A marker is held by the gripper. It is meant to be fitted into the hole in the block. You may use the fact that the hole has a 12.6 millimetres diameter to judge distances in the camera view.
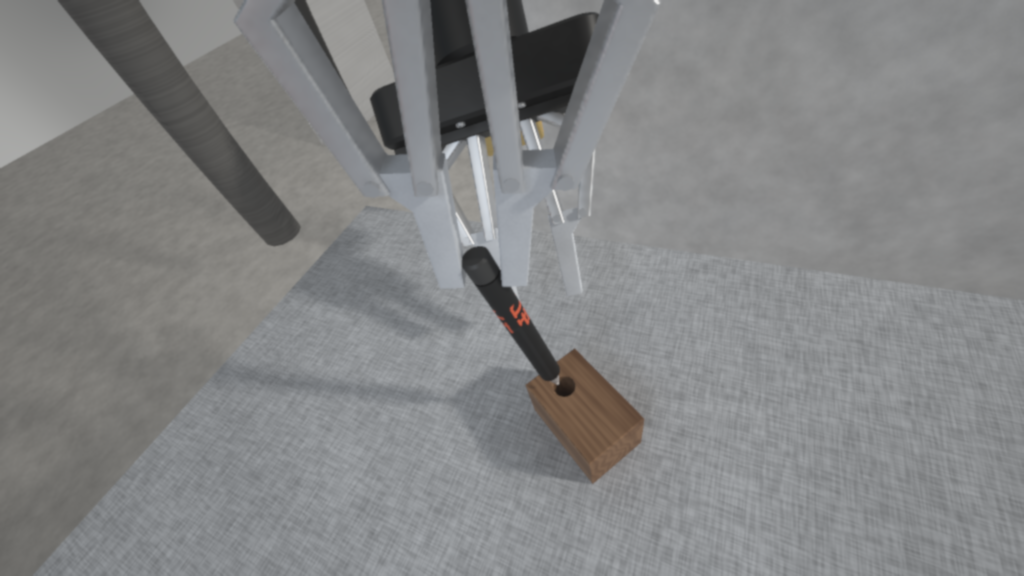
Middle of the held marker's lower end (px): (557, 383)
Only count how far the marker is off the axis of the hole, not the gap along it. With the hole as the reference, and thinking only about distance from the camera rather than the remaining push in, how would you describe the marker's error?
Closer to the camera than the target
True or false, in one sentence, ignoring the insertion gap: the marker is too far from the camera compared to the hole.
False, it is not too far from the camera.
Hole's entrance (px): (564, 386)
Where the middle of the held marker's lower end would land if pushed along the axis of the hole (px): (559, 390)
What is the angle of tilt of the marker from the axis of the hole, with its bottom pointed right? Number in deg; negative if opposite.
10
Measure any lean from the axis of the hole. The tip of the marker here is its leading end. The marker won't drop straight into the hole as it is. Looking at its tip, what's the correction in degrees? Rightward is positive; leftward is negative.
-10°
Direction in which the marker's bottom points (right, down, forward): [0.36, 0.60, 0.72]
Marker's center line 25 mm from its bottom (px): (544, 362)
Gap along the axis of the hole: 9 mm
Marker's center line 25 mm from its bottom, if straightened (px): (552, 361)
